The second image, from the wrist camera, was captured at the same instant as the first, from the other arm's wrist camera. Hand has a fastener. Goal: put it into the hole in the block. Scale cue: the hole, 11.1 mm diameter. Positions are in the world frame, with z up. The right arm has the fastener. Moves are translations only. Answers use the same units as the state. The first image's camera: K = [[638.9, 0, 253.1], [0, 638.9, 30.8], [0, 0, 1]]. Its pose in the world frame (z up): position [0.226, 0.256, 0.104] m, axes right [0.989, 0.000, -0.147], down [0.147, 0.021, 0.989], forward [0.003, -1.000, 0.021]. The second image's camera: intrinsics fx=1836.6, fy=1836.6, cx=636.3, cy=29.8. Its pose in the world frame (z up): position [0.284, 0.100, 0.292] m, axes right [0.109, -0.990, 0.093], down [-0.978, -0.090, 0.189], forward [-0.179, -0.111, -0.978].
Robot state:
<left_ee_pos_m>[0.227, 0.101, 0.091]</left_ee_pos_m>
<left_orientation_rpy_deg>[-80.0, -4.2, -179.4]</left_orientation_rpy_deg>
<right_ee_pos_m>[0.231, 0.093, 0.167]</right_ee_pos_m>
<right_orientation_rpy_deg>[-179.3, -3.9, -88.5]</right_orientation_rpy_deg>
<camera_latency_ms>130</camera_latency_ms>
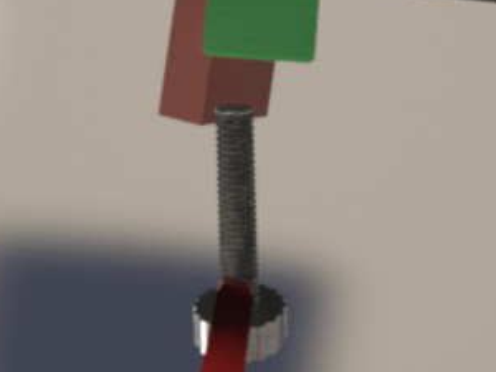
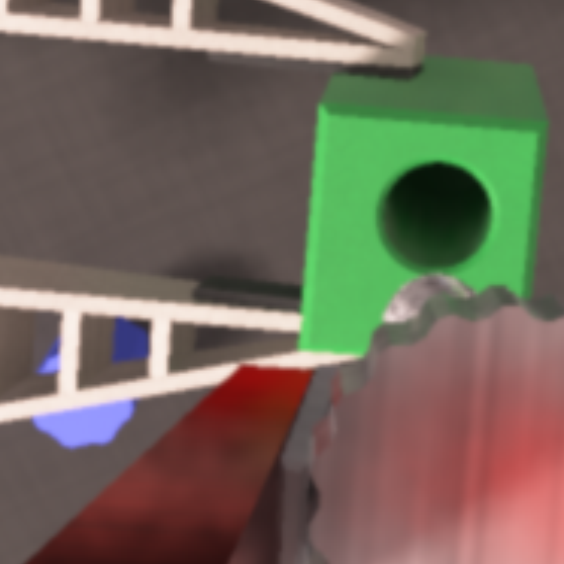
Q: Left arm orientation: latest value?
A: [-80.0, -4.2, -179.4]
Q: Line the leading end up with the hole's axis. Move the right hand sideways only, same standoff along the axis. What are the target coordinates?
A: [0.238, 0.094, 0.166]
